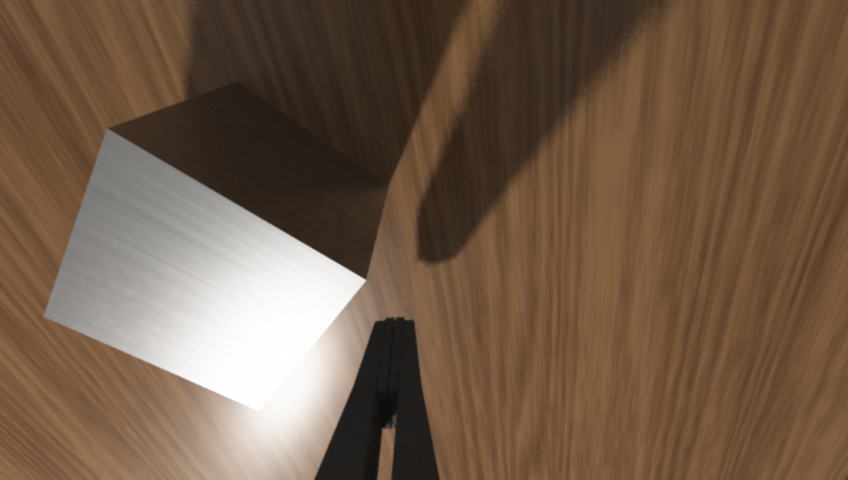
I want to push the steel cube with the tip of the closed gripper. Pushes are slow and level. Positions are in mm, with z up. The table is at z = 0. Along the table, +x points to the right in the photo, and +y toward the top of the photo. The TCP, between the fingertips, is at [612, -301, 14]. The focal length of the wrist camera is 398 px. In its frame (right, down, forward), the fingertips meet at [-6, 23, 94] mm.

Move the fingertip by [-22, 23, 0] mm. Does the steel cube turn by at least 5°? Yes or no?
No

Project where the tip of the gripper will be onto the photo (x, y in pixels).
[289, 252]

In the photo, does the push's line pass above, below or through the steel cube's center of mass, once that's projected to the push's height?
Through it
